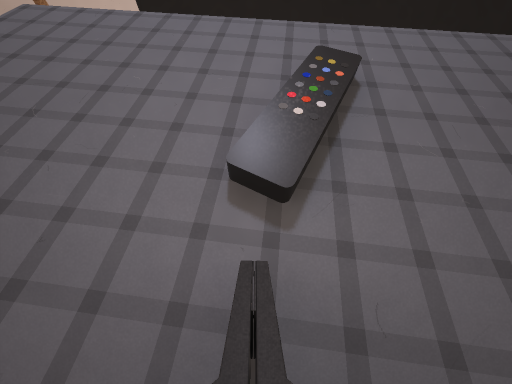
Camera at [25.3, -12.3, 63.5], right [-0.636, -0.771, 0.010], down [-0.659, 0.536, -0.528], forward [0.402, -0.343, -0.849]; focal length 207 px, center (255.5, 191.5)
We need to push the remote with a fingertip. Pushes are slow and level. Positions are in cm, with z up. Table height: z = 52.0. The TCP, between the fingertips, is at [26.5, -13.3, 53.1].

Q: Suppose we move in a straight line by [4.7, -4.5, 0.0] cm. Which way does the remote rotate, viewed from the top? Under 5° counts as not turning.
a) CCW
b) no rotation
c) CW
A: b

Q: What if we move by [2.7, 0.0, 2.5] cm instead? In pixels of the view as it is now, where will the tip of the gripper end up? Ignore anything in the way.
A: [211, 217]

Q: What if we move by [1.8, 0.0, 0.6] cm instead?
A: [230, 247]

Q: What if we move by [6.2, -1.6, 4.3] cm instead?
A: [193, 121]

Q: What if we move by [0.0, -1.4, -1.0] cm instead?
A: [274, 265]
